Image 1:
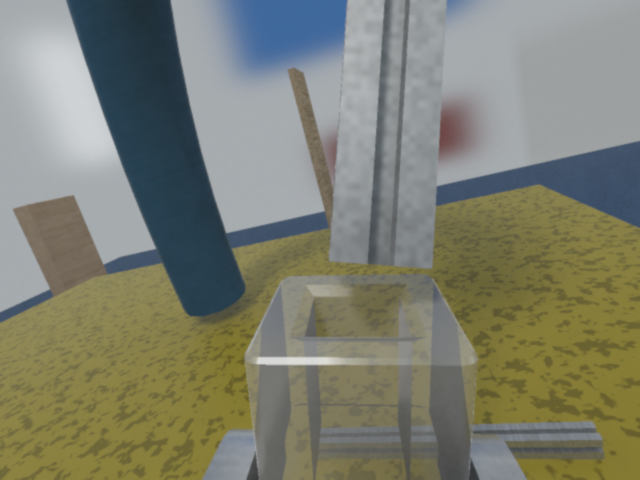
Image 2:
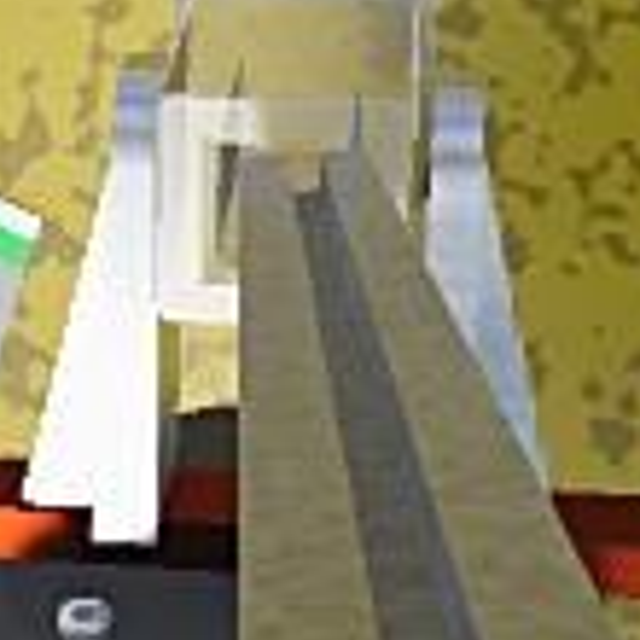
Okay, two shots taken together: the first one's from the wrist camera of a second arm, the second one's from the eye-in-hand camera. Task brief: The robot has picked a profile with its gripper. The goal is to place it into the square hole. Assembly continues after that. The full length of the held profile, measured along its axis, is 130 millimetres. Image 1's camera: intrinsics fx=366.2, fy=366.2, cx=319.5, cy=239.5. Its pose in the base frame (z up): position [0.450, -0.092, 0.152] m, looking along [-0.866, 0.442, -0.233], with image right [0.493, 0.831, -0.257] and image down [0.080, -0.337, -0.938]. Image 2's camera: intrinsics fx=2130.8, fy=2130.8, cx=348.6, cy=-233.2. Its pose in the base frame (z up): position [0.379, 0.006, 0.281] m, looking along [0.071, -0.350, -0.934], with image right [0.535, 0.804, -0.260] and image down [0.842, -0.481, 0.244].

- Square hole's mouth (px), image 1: x=356, y=306
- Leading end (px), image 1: x=373, y=264
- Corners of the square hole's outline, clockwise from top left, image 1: x=313, y=288, x=399, y=287, x=412, y=330, x=302, y=331
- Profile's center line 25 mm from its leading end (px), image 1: x=387, y=47
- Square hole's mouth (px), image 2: x=281, y=216
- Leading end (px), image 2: x=304, y=219
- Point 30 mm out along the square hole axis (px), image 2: x=242, y=433
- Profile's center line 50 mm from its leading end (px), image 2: x=335, y=362
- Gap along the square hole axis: 4.2 mm
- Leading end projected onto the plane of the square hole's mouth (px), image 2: x=308, y=194
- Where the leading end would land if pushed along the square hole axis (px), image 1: x=374, y=299

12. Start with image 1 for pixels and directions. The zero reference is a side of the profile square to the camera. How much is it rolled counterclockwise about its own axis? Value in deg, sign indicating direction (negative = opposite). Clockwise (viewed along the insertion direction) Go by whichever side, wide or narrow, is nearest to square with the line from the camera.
8

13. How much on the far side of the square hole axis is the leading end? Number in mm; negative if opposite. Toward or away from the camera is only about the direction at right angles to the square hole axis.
2.0

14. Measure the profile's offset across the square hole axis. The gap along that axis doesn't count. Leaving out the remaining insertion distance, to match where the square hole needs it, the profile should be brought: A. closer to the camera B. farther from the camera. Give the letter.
A

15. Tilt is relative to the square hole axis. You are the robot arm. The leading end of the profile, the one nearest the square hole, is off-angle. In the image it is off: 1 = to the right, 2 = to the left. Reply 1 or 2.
2

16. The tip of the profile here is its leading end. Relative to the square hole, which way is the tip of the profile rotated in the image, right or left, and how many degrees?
Left, 5 degrees

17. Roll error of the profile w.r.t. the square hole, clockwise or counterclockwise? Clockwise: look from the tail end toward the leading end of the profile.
Counterclockwise

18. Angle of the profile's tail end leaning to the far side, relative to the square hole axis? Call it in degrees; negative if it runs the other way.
19

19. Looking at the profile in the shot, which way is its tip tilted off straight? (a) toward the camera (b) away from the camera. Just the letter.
a
